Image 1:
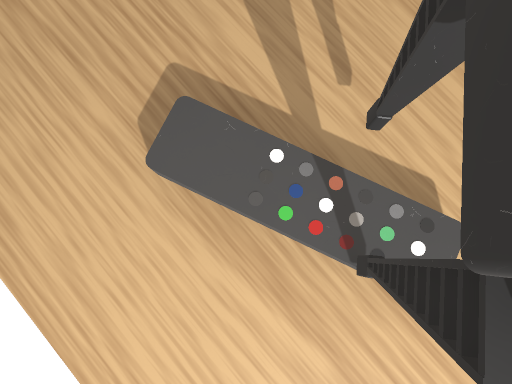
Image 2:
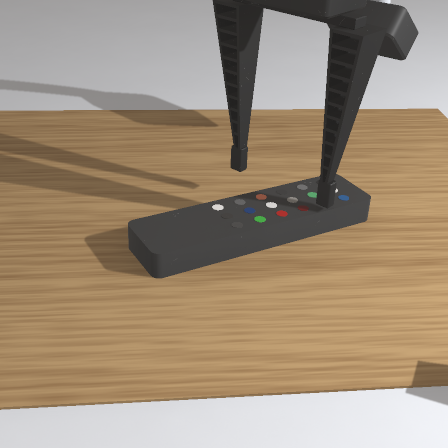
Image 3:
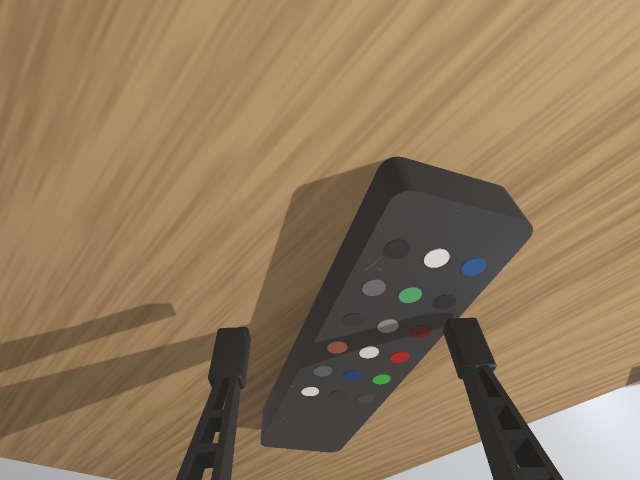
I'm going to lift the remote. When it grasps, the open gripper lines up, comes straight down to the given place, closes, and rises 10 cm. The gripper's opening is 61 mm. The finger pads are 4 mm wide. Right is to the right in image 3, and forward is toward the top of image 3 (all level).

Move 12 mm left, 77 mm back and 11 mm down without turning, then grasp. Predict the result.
It's held firmly, and lifts cleanly.

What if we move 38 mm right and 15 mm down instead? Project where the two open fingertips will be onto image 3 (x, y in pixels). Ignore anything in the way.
(364, 294) and (540, 287)

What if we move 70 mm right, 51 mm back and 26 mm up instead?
(458, 475) and (629, 467)

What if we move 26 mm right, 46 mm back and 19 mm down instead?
(327, 356) and (467, 350)

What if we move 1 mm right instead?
(252, 333) and (446, 324)
